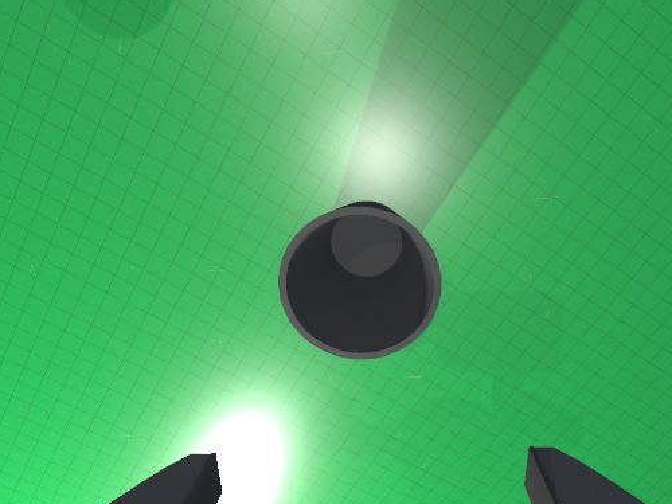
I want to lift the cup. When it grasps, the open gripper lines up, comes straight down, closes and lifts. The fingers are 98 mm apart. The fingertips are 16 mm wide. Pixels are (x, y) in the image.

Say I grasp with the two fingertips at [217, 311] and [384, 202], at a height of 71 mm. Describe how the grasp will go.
A finger hits the cup on the way in.
